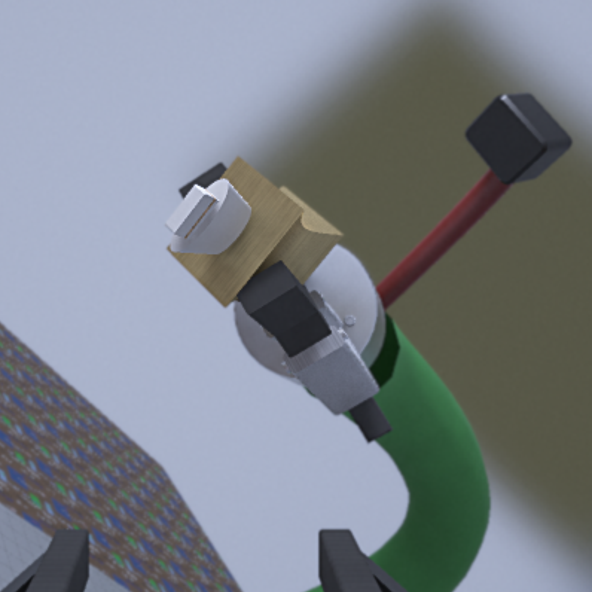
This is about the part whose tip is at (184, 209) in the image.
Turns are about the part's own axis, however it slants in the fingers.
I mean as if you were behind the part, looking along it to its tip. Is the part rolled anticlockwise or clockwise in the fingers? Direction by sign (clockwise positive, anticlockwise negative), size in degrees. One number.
16.2

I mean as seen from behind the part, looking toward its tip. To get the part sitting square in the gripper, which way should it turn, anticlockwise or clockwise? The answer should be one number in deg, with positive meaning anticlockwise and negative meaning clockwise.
16.2

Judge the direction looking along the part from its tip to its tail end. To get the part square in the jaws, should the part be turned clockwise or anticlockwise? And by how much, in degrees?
clockwise, 16.2°
